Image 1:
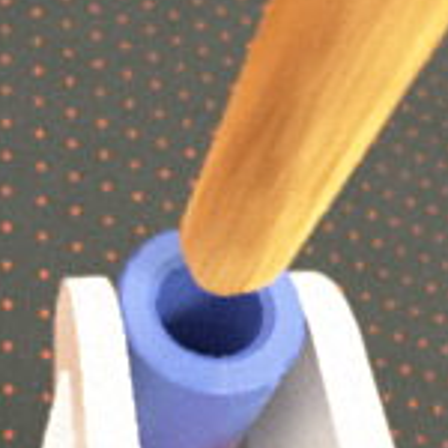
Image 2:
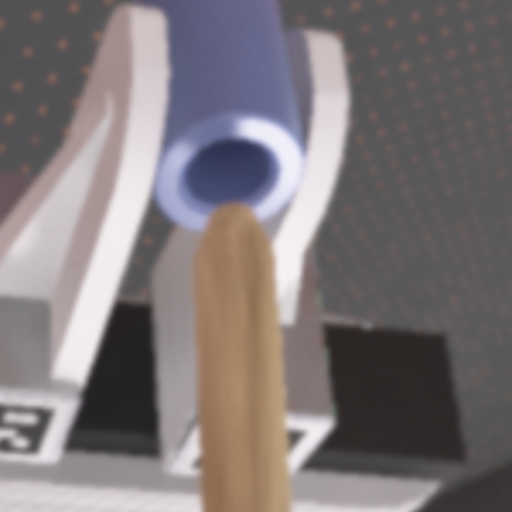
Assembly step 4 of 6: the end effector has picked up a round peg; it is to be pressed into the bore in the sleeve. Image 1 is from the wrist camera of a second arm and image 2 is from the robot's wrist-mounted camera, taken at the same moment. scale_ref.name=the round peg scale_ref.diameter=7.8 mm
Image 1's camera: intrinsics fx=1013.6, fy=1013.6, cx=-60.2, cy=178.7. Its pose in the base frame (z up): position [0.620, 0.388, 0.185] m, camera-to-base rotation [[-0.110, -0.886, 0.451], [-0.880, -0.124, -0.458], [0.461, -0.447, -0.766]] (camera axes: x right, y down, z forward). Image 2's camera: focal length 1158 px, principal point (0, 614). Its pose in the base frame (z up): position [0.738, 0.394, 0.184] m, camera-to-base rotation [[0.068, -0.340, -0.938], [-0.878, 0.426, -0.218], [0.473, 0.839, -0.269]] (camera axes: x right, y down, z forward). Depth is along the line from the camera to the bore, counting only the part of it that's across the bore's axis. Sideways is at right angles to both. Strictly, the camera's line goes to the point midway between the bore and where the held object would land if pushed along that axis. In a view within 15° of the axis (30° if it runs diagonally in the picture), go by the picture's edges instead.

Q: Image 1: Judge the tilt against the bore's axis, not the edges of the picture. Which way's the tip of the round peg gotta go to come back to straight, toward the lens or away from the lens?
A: Toward
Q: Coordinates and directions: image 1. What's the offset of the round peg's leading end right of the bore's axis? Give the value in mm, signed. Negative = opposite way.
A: -0.5
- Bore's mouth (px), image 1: (211, 304)
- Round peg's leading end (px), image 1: (221, 266)
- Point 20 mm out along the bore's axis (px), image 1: (274, 164)
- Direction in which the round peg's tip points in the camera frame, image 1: [0.04, 0.46, 0.89]
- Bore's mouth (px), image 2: (228, 178)
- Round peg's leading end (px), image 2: (231, 220)
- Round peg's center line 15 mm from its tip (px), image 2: (238, 351)
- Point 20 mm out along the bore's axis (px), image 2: (251, 335)
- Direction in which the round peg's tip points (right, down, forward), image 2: [0.03, -0.93, 0.35]
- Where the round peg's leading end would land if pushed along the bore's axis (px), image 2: (225, 176)
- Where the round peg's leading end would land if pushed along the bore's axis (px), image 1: (205, 301)
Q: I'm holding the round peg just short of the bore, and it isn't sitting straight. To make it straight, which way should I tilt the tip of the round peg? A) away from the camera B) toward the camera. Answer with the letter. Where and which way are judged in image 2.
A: A
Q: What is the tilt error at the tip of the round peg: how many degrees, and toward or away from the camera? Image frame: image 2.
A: 5° toward the camera
